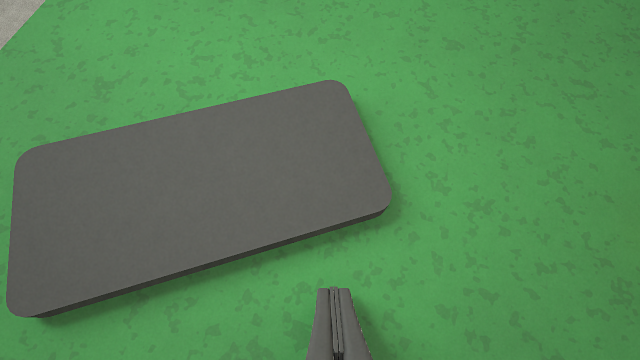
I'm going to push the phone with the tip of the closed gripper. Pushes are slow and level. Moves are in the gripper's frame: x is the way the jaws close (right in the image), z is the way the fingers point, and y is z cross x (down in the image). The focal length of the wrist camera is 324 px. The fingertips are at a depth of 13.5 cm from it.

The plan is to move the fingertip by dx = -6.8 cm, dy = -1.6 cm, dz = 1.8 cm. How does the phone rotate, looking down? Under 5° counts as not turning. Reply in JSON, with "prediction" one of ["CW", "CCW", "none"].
{"prediction": "CW"}

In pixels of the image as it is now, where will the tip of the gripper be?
(178, 236)

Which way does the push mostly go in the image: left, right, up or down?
left

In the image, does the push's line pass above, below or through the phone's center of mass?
Below it
